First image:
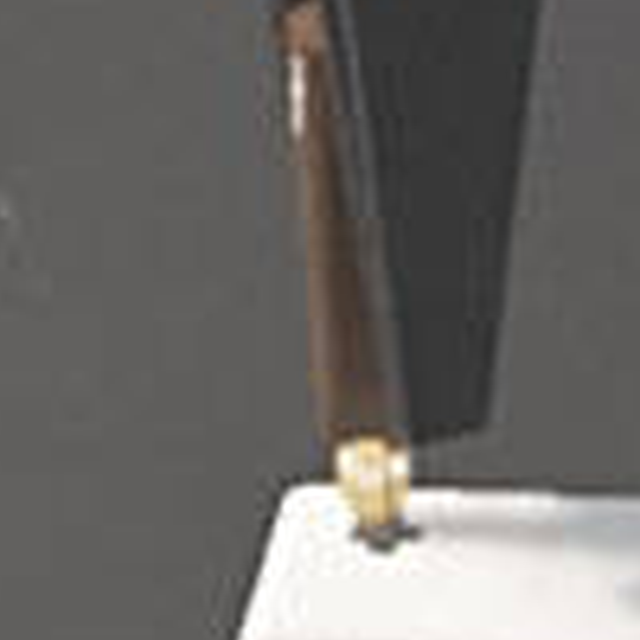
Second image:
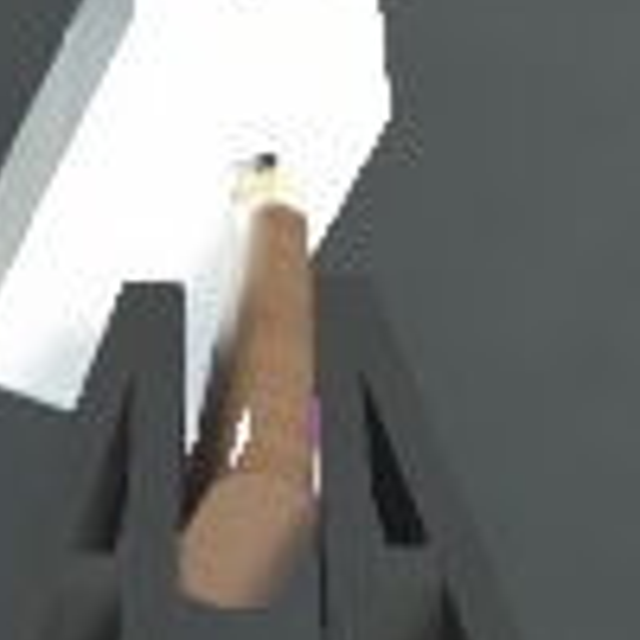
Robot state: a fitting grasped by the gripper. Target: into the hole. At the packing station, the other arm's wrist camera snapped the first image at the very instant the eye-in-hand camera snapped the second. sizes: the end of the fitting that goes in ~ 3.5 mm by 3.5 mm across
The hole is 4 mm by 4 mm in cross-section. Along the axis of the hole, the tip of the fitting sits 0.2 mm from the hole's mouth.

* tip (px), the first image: (373, 520)
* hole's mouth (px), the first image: (384, 534)
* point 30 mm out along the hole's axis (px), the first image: (349, 18)
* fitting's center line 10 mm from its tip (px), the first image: (376, 367)
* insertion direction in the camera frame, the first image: [0.03, 0.84, 0.54]
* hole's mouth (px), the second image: (256, 180)
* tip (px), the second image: (276, 178)
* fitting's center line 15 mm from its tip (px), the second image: (261, 347)
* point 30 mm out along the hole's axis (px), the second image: (263, 525)
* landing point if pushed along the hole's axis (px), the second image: (276, 175)
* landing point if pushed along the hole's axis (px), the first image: (373, 524)
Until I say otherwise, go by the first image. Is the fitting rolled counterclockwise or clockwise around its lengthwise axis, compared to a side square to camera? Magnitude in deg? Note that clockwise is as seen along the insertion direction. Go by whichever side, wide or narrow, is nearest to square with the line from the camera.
Can't tell exactly from this view: somewhere between 36° clockwise and 5° counterclockwise. I'd look again from closer, or from another side.
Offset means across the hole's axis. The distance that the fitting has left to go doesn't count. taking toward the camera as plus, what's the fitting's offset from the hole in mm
-1.0 mm
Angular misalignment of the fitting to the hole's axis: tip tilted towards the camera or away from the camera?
away
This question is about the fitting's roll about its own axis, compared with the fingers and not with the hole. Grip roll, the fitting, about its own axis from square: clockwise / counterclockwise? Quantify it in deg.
24° clockwise
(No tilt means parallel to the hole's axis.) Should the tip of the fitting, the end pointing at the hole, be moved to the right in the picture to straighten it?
Yes
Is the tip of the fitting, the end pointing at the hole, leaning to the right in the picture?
No
